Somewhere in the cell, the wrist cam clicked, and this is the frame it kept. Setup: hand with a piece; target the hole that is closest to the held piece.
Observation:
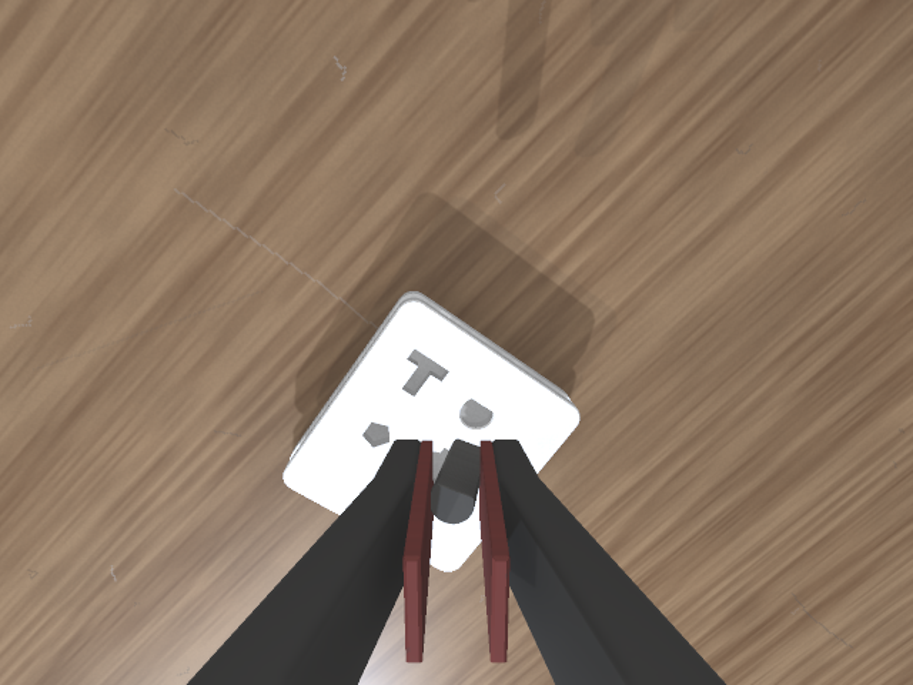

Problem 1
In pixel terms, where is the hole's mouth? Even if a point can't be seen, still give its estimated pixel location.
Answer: (477, 413)

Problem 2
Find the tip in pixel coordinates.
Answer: (468, 452)

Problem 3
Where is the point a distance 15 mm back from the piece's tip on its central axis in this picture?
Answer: (460, 476)

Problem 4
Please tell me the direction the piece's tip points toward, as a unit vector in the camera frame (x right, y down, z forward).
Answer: [0.14, -0.14, 0.98]

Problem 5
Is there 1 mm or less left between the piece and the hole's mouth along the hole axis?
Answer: no

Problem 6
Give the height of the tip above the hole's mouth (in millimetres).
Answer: 22.1

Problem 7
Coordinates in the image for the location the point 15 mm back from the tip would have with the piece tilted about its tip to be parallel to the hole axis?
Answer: (475, 487)

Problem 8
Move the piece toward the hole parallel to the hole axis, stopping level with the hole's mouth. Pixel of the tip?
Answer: (460, 414)

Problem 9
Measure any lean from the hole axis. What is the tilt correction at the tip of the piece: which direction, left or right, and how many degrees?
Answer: Left, 10°

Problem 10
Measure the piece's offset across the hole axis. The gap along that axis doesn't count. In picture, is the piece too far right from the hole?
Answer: No

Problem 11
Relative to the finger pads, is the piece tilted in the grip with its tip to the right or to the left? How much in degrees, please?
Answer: 8° right

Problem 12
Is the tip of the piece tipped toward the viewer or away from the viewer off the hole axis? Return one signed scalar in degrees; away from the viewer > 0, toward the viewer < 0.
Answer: 12

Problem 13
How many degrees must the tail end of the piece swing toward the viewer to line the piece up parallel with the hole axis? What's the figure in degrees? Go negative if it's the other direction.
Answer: -12

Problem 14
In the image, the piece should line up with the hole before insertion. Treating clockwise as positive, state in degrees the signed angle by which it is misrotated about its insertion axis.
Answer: -18°

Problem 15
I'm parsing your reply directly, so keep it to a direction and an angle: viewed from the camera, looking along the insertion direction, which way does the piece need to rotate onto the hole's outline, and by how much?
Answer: clockwise 18°

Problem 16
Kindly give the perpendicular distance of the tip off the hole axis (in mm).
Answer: 4.7
